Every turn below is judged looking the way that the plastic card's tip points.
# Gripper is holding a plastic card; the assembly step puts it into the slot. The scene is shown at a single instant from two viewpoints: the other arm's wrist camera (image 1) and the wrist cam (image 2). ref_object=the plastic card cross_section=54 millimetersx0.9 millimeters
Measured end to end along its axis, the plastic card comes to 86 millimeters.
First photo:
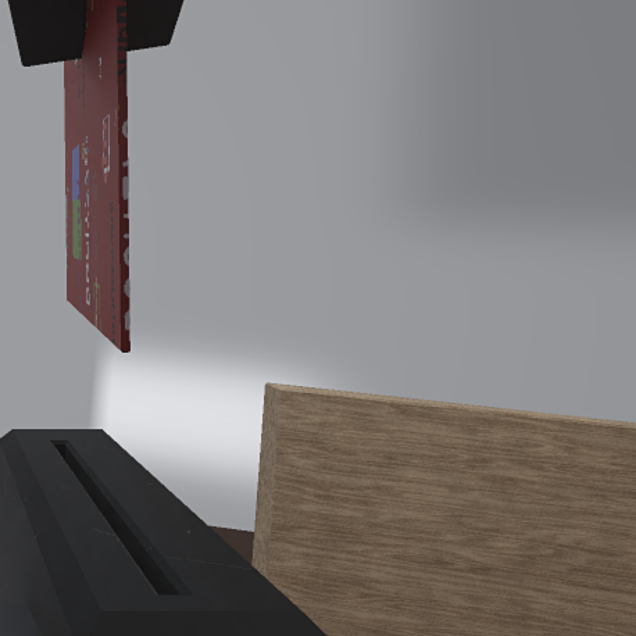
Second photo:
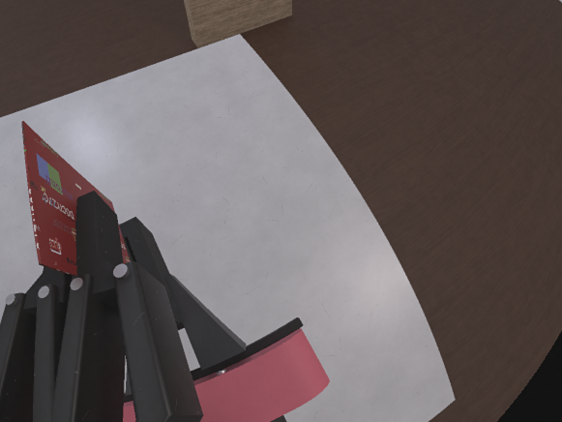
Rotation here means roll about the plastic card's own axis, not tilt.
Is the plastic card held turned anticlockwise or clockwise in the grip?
anticlockwise

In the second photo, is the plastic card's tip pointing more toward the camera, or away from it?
away

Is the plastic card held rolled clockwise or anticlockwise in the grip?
anticlockwise
